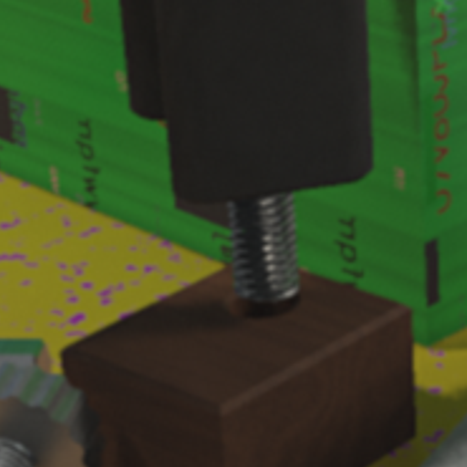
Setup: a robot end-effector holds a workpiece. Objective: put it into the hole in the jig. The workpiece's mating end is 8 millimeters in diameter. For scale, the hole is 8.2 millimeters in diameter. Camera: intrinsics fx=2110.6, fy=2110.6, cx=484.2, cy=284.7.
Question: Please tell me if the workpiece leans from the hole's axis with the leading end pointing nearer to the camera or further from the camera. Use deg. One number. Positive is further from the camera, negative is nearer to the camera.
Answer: 0

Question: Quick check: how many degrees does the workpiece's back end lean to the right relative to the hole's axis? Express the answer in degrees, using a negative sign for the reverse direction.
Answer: 0

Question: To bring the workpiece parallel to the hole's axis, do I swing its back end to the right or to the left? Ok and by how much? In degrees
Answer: 0°

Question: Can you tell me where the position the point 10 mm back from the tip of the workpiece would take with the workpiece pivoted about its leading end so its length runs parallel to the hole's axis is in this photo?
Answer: (261, 212)

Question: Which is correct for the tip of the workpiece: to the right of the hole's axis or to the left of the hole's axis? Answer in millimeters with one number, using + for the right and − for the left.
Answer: 0.7

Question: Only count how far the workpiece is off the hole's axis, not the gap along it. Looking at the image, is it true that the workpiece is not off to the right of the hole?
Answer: No

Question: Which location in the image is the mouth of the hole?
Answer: (262, 301)

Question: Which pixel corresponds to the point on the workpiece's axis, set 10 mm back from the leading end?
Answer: (261, 212)

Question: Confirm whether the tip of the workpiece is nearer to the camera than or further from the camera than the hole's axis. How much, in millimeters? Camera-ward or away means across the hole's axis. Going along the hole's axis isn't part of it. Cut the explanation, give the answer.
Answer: nearer, 2.9 mm

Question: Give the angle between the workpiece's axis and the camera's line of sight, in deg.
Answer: 64°

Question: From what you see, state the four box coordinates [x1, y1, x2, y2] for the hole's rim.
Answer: [228, 286, 295, 316]

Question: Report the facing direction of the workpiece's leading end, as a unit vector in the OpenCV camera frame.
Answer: [0.02, 0.90, 0.44]

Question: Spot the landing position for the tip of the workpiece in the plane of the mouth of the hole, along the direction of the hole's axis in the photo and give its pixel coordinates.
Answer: (268, 311)

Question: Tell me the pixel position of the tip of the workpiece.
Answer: (266, 289)

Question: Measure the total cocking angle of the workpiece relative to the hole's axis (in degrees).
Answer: 0°
